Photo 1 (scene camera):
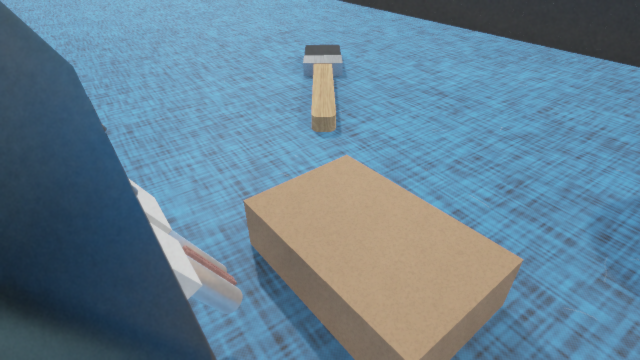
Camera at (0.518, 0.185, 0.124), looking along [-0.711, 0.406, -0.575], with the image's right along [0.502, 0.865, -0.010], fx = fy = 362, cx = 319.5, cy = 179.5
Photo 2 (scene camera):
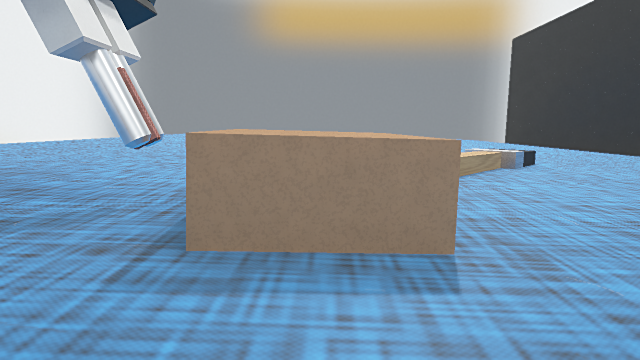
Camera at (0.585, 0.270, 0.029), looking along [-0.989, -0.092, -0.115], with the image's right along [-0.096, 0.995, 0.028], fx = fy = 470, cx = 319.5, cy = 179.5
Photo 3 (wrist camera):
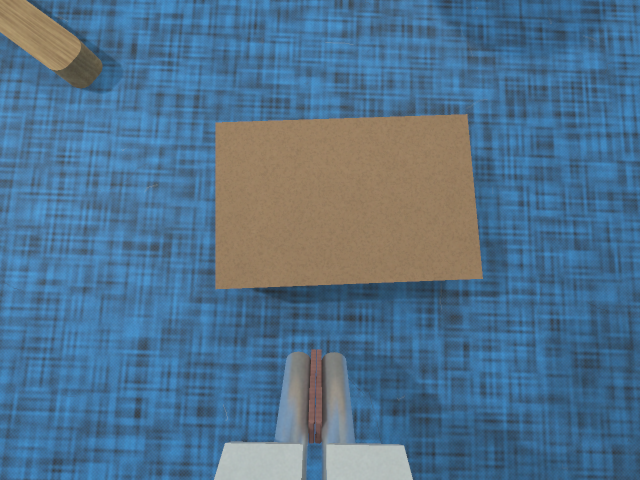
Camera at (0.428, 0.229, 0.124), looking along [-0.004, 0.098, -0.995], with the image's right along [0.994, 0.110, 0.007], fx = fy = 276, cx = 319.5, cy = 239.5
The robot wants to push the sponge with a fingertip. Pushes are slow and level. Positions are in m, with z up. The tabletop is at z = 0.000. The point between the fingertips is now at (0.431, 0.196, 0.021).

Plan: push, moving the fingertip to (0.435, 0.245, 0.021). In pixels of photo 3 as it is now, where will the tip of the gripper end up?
(342, 225)

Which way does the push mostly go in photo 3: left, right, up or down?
up

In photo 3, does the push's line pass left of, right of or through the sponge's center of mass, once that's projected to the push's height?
Through it

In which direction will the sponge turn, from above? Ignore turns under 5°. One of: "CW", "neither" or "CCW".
neither
